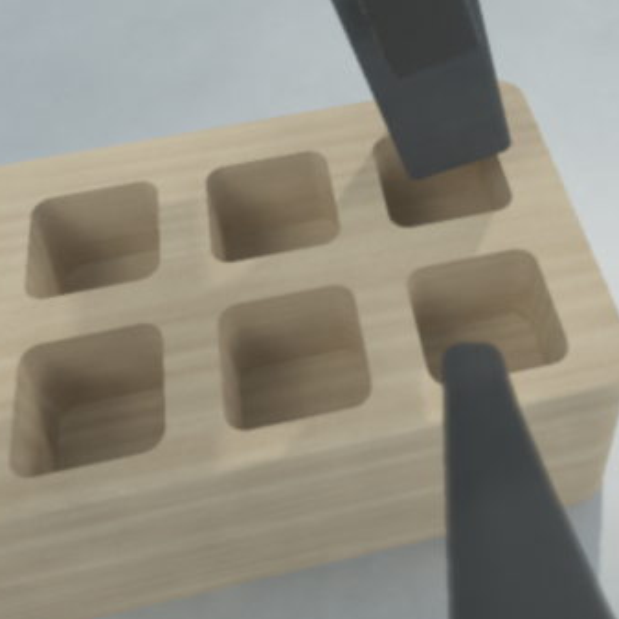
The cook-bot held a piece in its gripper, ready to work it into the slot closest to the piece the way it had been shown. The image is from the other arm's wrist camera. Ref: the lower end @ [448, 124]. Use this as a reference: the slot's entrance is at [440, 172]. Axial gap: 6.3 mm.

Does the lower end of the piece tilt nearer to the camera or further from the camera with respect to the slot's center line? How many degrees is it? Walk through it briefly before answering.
Lower end at [448, 124]
10 mm back along its center line: [439, 98]
If it were straight, that would be at [447, 89]
The difference has a component of 7.0 px nearer to the camera
At about 3.46 px/mm, that's 7.0 / 3.46 = 2.0 mm
Its rear end leans asin(2.0 / 10) = 12° that way, so its lower end points further from the camera
Answer: Further, 12°
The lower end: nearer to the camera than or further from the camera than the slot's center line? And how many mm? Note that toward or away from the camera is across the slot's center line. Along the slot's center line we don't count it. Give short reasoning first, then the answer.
Lower end at [448, 124], slot at [440, 172]
Gap along the axis ≈ 6.3 mm
Pushed straight in, it lands at [448, 144]
Its miss has a component of 27.2 px further from the camera
Scale that way ≈ 3.51 px/mm
Offset = 27.2 / 3.51 = 7.7 mm
Answer: Further, 7.7 mm
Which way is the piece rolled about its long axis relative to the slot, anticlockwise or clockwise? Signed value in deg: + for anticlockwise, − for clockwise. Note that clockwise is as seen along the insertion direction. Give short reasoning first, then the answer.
Across its lower end, its midline runs from [401, 140] to [495, 108]
Matched to the slot, that would run from [401, 139] to [495, 109]
So it's rolled about 1° anticlockwise
Answer: 1
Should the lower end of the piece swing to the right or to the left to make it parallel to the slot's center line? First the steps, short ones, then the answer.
Lower end at [448, 124]
10 mm back along its center line: [439, 98]
If it were straight, that would be at [447, 89]
The difference has a component of 8.4 px to the left
At about 4.99 px/mm, that's 8.4 / 4.99 = 1.7 mm
Its rear end leans asin(1.7 / 10) = 10° that way, so its lower end points to the right
Answer: Left
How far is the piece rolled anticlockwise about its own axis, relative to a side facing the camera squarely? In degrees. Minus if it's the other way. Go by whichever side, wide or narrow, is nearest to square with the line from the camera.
0
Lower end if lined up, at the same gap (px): [440, 152]
